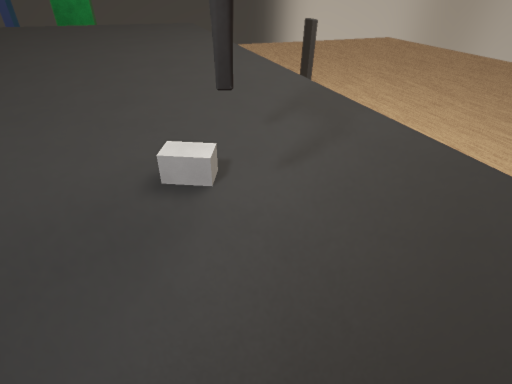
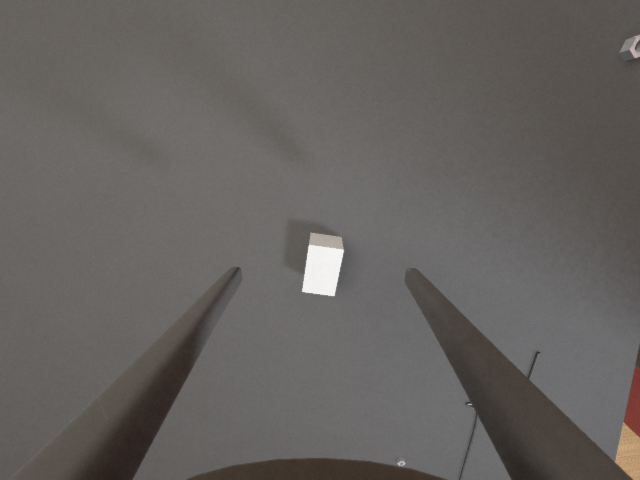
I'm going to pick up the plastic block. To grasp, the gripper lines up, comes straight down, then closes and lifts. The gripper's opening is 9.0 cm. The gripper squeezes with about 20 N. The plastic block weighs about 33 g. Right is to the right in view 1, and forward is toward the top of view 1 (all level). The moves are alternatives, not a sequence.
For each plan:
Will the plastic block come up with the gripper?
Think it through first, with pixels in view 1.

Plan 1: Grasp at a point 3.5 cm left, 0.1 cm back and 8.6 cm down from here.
Open fingertips: (194, 147) and (184, 197)
Their height above the table: 0.7 cm
Way in: clear.
The fingers overlap it by 2.1 cm from their tips.
Width at the pads: 2.9 cm
Once gripped, the pads press on it about 10° from head-on.
Weight: about 33 g
Center of mass: (189, 163), 0.0 cm horizontally from the middle of where it's gripped
The pads can hold that.
Answer: Yes

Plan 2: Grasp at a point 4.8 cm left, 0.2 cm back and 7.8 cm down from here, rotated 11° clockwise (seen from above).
Open fingertips: (154, 189) and (189, 141)
Their height above the table: 1.5 cm
Way in: clear.
The fingers overlap it by 1.3 cm from their tips.
Width at the pads: 2.8 cm
Once gripped, the pads press on it head-on.
Weight: about 33 g
Center of mass: (189, 163), 1.3 cm horizontally from the middle of where it's gripped
The pads can hold that.
Answer: Yes

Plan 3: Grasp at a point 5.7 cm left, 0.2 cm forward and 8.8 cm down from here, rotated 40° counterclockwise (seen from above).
Open fingertips: (143, 153) and (196, 189)
Their height above the table: 0.4 cm
Way in: clear.
The fingers overlap it by 2.4 cm from their tips.
They meet a corner or a slope.
That's too steep for friction to hold.
Answer: No

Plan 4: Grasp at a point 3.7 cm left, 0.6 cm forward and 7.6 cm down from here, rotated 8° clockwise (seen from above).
Open fingertips: (174, 182) and (199, 136)
Their height above the table: 1.7 cm
Way in: clear.
The fingers overlap it by 1.1 cm from their tips.
Width at the pads: 2.8 cm
Once gripped, the pads press on it head-on.
Weight: about 33 g
Center of mass: (189, 163), 0.3 cm horizontally from the middle of where it's gripped
The pads can hold that.
Answer: Yes

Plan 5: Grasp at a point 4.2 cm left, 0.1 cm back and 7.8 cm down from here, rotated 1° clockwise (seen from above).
Open fingertips: (187, 140) and (173, 189)
Their height above the table: 1.5 cm
Way in: clear.
The fingers overlap it by 1.3 cm from their tips.
Width at the pads: 2.9 cm
Once gripped, the pads press on it about 5° from head-on.
Weight: about 33 g
Center of mass: (189, 163), 0.7 cm horizontally from the middle of where it's gripped
The pads can hold that.
Answer: Yes
